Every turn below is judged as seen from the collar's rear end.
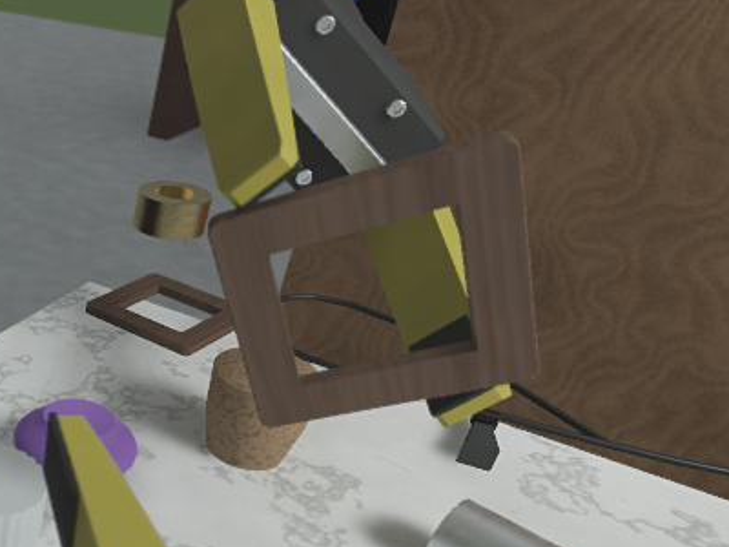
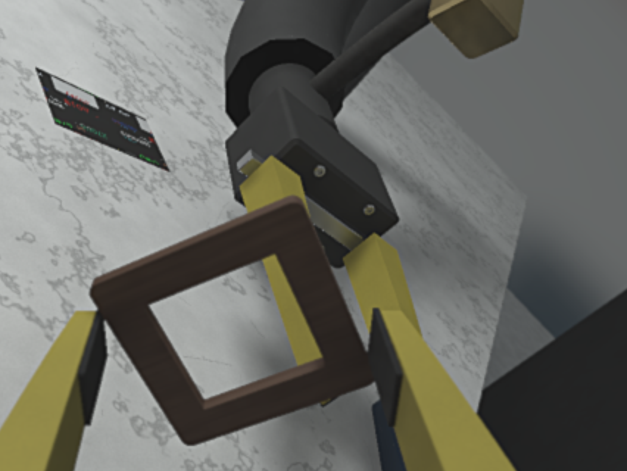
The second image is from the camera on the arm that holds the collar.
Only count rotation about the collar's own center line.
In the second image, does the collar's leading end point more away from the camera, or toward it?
away
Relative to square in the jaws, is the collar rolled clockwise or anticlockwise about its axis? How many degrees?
25 degrees anticlockwise
